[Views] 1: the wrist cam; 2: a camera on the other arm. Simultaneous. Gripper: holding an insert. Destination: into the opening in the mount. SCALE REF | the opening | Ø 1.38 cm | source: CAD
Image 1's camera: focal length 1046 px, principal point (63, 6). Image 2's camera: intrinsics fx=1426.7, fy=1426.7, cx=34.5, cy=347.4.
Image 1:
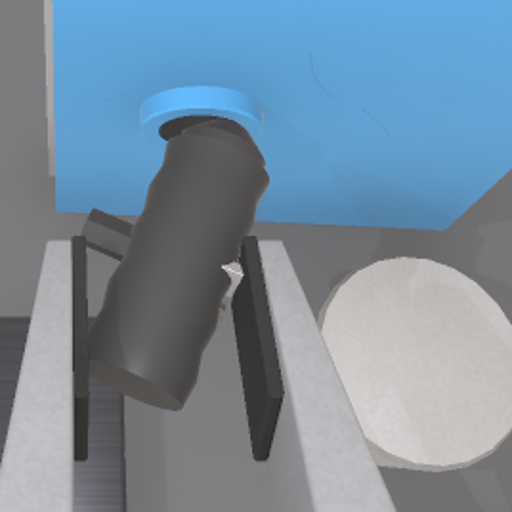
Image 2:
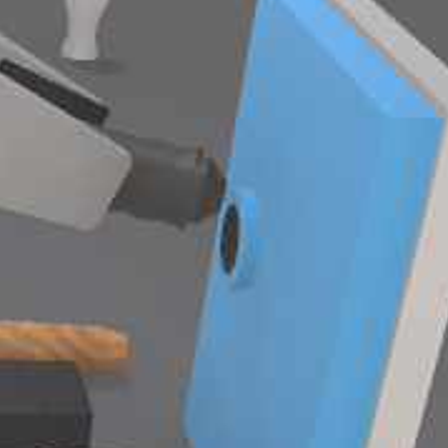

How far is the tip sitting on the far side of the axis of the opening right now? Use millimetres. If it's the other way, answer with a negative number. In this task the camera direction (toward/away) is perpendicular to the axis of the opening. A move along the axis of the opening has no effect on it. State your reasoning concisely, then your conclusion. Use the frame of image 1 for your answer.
Image 1: tip at (230, 129), opening at (200, 131)
Image 2: tip at (223, 196), opening at (229, 239)
Let g be the gap along the axis, d the offset away from image 1's camera, and s the offset to the right in image 1
s ≈ 4.7 mm
In image 1 it looks -0.3 mm out along the axis: 0.92 g + 0.38 d - 0.01 s = -0.3
In image 2 it looks -8.0 mm across the axis (down is positive): 0.97 d + 0.26 s = -8.0
Solving: g = 3.7 mm, d = -9.5 mm
Final answer: -9.5

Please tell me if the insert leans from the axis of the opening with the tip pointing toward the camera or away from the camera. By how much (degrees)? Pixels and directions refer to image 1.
5° away

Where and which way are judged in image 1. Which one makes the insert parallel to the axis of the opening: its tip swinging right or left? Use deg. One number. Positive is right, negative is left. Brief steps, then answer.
Tip at (230, 129)
30 mm back along its center line: (159, 310)
If it were straight, that would be at (237, 330)
The difference has a component of 76.9 px left
At about 7.26 px/mm, that's 76.9 / 7.26 = 10.6 mm
Its back end leans asin(10.6 / 30) = 21° that way, so its tip points right
Final answer: -21
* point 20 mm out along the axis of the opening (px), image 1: (202, 252)
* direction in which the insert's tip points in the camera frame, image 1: [0.40, -0.78, 0.47]
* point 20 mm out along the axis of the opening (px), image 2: (128, 233)
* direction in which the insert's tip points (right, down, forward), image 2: [0.95, 0.24, -0.19]
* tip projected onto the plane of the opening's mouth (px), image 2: (242, 197)
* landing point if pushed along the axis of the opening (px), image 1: (230, 107)
